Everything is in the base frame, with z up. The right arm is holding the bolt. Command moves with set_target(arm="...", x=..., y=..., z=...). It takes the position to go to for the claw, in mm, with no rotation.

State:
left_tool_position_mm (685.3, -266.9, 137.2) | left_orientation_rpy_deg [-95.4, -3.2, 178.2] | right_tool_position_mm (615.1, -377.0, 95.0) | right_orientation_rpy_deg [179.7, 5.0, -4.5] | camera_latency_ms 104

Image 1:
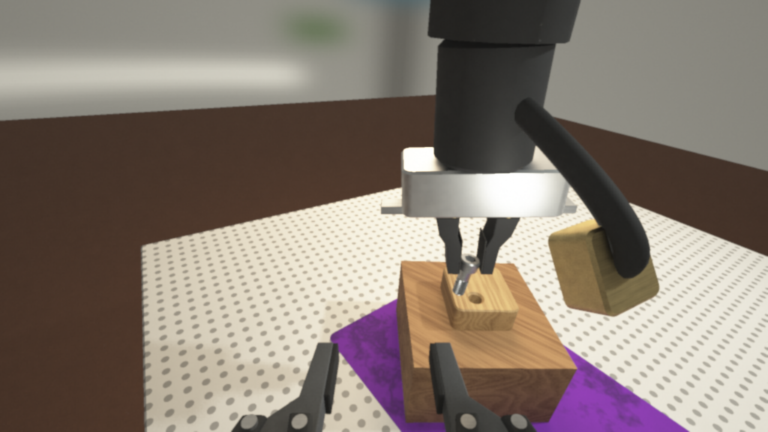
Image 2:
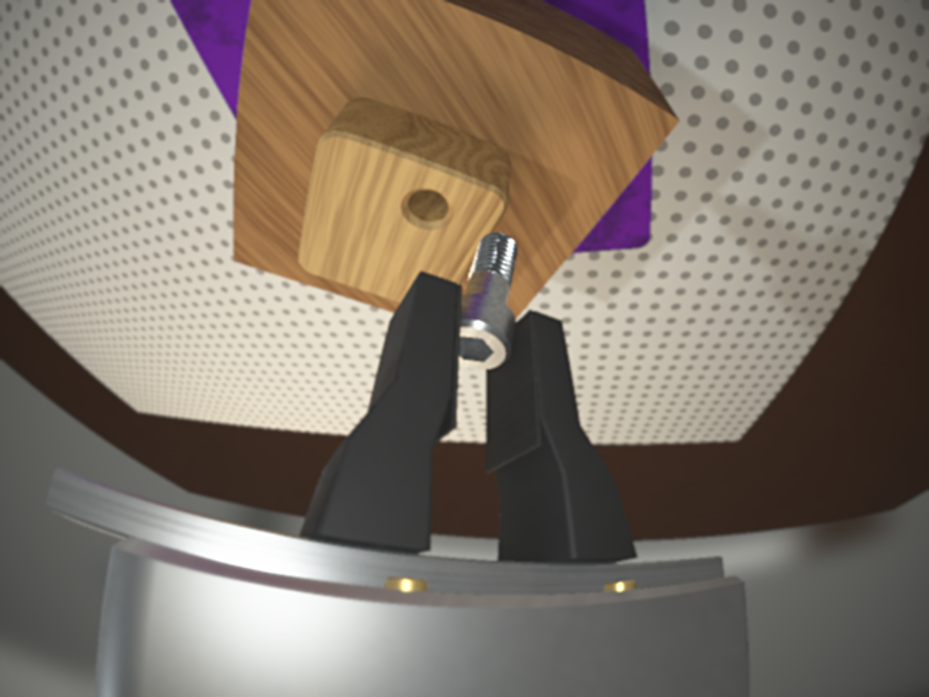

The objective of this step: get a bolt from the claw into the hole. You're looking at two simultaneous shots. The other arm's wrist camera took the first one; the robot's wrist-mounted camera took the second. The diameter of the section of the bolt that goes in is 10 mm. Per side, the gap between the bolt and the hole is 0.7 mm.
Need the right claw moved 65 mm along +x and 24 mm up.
set_target(arm="right", x=680.1, y=-377.0, z=119.0)
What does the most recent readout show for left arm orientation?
[-95.4, -3.2, 178.2]
